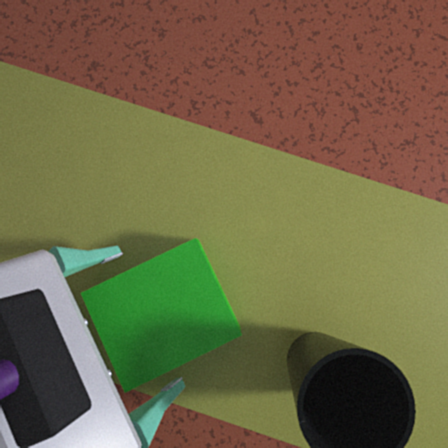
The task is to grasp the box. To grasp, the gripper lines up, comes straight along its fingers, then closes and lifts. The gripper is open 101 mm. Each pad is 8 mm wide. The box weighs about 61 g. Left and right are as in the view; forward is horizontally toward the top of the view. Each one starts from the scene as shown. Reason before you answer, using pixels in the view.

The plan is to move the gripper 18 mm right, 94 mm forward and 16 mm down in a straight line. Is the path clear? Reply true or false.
Path of the gripper's tip: (149, 315) to (177, 195)
Height above the table: 25 mm to 9 mm
After 12 mm, a finger hits the box at (185, 360).
Answer: false

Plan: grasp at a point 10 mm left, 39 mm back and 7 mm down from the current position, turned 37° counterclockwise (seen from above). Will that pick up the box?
Open fingertips: (78, 336) and (196, 395)
Their height above the table: 18 mm
Way in: clear.
The fingers overlap it by 21 mm from their tips.
They meet a corner or a slope.
That's too steep for friction to hold.
Answer: No

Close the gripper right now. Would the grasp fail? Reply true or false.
Open fingertips: (120, 255) and (178, 377)
Their height above the table: 25 mm
Way in: clear.
The fingers overlap it by 16 mm from their tips.
Width at the pads: 78 mm
Once gripped, the pads press on it head-on.
Weight: about 61 g
Center of mass: (164, 310)
The pads can hold that.
Answer: false
